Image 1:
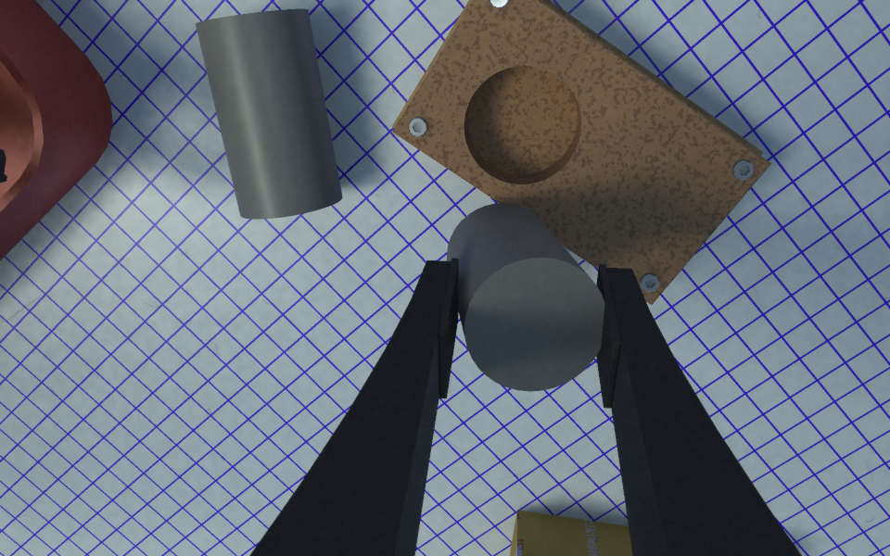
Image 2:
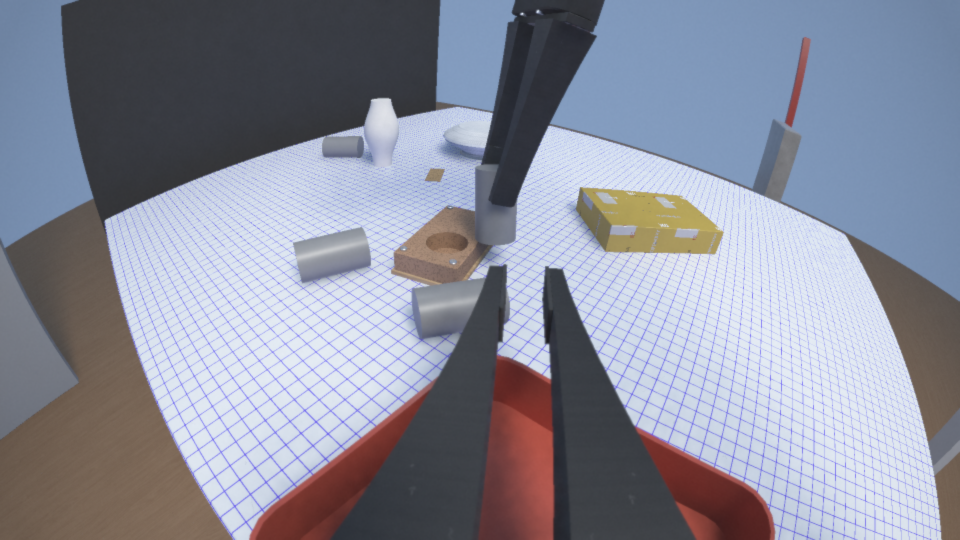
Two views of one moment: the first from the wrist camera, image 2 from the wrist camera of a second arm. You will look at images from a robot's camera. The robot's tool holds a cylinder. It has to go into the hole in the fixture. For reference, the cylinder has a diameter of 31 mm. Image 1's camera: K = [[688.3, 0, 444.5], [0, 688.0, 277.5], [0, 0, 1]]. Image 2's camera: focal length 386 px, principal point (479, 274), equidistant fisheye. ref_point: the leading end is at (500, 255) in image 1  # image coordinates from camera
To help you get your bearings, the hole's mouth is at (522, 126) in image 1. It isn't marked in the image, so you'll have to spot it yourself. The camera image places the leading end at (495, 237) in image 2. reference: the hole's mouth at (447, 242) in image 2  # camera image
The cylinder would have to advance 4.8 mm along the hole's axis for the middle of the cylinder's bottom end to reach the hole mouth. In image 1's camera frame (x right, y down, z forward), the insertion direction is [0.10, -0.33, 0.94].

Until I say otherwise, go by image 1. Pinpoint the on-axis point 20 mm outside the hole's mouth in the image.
(522, 137)
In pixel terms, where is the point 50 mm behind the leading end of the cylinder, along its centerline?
(532, 319)
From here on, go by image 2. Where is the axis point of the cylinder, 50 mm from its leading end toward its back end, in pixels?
(496, 172)
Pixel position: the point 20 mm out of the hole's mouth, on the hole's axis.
(447, 218)
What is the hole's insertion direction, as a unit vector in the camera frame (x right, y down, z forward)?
[-0.06, 0.82, 0.57]
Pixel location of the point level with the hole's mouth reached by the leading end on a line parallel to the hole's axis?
(494, 243)
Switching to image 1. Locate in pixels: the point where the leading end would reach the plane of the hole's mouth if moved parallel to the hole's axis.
(500, 250)
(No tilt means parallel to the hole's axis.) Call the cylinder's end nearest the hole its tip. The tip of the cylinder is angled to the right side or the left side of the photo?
It is angled to the left side.
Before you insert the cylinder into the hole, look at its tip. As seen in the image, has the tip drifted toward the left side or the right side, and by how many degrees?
The left side, 10 degrees
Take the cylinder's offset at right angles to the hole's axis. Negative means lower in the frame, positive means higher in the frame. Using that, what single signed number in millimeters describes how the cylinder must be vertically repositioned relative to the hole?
+36.1 mm
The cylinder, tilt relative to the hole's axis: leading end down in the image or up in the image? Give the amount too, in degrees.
down, 1°
